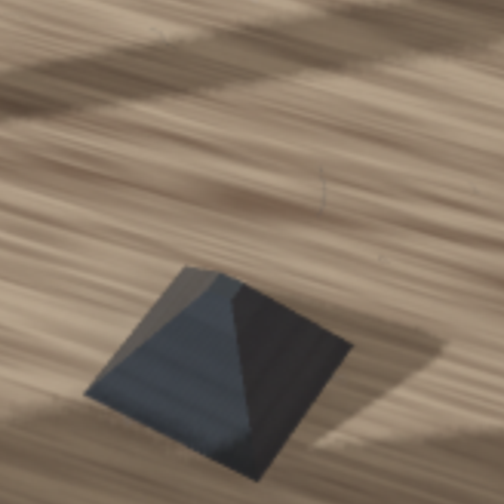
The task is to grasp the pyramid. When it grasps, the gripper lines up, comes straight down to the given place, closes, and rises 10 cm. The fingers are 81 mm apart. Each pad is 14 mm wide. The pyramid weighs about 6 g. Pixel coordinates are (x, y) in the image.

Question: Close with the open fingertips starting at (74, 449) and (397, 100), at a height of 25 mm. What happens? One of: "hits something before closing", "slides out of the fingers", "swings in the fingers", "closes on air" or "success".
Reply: closes on air
